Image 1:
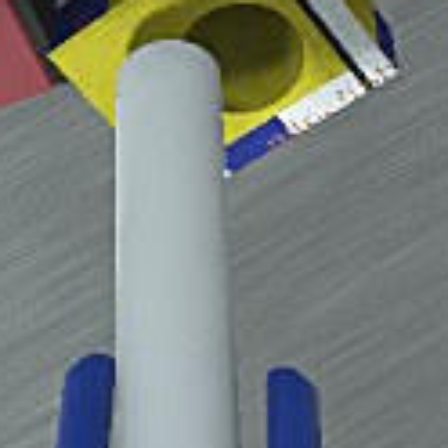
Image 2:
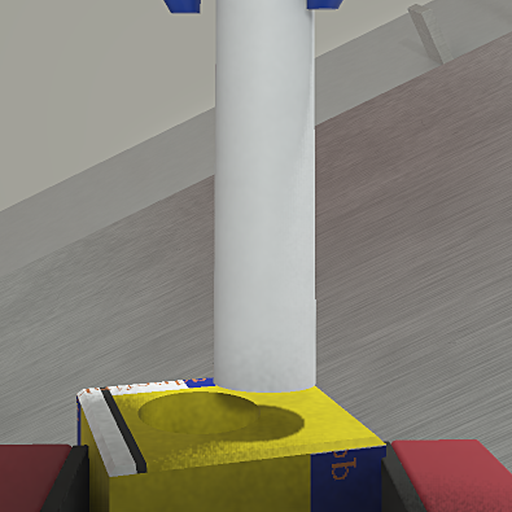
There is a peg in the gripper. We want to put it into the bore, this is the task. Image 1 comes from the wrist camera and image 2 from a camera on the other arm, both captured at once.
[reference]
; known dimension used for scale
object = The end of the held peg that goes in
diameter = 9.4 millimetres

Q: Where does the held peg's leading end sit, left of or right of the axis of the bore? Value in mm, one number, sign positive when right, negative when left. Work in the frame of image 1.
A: -6.5

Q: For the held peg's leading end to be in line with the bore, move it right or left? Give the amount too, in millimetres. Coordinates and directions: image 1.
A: right, 6.5 mm

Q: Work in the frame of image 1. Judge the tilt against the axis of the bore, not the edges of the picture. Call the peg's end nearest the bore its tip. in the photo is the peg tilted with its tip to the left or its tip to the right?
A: left

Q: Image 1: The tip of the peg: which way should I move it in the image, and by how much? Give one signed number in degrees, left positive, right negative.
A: -2°

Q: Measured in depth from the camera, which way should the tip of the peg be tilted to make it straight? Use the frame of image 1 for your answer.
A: Away from the camera

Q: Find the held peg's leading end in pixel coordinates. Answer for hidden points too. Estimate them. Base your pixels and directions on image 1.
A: [168, 82]

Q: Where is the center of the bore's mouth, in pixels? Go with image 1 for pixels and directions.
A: [240, 60]

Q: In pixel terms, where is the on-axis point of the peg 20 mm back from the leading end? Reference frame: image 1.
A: [172, 242]

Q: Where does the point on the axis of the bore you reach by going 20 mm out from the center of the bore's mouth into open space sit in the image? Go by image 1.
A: [243, 195]

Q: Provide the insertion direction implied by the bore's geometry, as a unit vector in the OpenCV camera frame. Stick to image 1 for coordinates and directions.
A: [0.08, -0.74, 0.67]

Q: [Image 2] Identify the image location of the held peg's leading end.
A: [264, 382]

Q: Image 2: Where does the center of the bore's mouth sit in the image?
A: [199, 411]

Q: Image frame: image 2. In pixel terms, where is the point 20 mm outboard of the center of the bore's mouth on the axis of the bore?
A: [199, 200]

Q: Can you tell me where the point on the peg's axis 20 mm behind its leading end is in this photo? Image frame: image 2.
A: [264, 164]

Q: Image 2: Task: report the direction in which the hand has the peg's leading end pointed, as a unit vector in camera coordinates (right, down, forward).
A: [-0.01, 1.00, -0.09]

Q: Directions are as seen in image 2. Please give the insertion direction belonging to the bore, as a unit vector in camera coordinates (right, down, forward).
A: [0.00, 1.00, 0.03]

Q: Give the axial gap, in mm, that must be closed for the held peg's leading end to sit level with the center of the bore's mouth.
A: 3.5 mm

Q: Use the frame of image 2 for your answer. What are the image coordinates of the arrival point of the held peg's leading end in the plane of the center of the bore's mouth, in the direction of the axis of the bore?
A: [264, 420]

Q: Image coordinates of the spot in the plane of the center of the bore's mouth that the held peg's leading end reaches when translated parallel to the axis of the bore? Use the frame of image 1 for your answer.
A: [169, 60]
